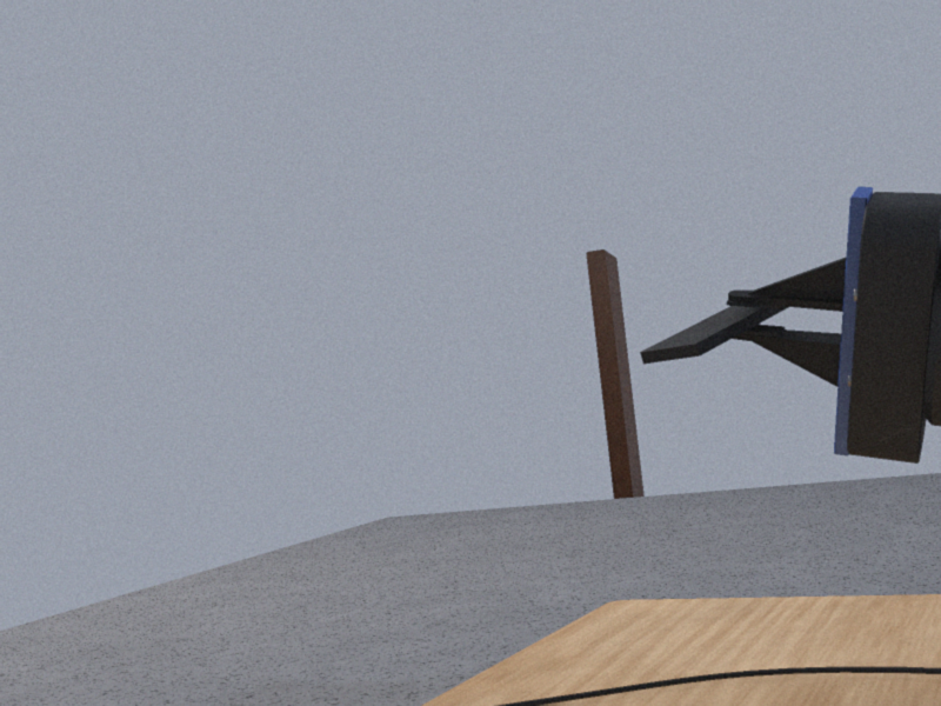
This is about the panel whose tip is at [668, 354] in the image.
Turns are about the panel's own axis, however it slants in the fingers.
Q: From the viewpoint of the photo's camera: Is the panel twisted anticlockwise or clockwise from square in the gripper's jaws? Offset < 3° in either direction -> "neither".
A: anticlockwise
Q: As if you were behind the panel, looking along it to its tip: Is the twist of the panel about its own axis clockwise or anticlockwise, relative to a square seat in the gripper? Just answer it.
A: clockwise
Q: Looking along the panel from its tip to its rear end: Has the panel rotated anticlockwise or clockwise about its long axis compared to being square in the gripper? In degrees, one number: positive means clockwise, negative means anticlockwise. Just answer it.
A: -18.6
